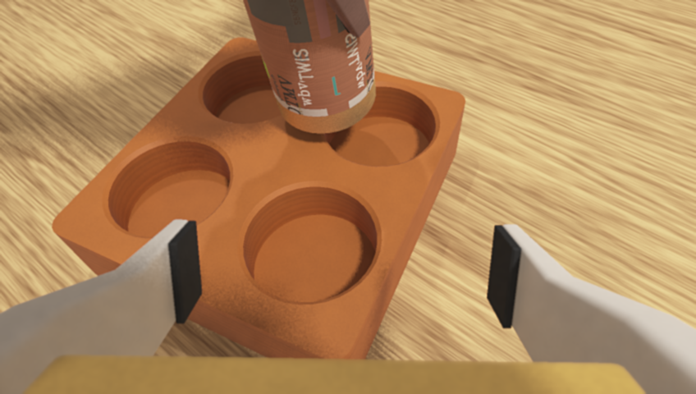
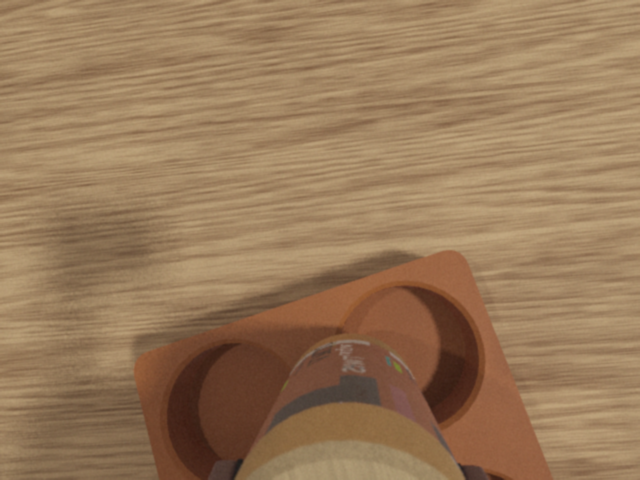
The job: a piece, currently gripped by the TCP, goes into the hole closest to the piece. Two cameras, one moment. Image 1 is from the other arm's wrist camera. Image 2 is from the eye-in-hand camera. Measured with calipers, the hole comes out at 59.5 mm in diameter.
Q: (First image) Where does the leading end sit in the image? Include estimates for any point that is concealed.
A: (327,97)

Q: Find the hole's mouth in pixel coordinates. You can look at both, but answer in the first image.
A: (378,120)

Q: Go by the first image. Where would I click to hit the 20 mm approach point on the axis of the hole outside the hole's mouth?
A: (378,91)

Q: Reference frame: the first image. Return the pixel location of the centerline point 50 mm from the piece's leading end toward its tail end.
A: (310,16)

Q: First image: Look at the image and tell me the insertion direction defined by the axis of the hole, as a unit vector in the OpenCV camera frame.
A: [0.05, 0.61, 0.79]

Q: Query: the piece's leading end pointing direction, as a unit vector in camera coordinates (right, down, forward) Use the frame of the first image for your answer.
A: [0.11, 0.53, 0.84]

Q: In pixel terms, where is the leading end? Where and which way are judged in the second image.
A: (351,398)

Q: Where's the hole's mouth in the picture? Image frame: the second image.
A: (407,356)

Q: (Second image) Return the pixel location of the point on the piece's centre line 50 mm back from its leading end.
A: (350,462)

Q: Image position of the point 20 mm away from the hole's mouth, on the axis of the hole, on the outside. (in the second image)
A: (413,364)

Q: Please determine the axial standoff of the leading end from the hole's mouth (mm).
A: 12.5 mm

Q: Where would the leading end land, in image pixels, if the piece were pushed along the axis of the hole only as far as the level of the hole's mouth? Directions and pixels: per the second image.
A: (352,390)

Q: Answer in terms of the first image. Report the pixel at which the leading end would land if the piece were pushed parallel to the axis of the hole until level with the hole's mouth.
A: (329,115)

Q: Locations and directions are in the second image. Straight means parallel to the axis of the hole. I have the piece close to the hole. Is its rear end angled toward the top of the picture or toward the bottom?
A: Bottom

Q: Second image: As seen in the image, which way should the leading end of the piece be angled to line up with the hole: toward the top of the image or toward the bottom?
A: bottom

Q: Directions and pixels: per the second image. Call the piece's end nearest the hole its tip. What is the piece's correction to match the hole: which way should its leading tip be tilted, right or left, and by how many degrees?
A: Right, 2 degrees

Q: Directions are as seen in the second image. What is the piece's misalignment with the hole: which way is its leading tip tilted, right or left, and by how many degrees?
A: Left, 2 degrees

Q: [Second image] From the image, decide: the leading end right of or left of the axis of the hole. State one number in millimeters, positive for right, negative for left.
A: -23.2

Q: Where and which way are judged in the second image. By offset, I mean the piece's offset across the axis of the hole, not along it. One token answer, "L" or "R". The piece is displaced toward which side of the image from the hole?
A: L

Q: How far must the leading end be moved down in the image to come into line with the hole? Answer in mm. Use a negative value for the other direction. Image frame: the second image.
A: -14.1

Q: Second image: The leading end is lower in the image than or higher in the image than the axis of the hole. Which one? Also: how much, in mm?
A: lower, 14.1 mm

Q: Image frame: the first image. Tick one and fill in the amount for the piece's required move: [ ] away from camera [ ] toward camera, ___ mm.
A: Toward camera, 6.6 mm

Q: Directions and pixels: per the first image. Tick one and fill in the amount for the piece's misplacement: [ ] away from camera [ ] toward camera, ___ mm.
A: Away from camera, 6.6 mm
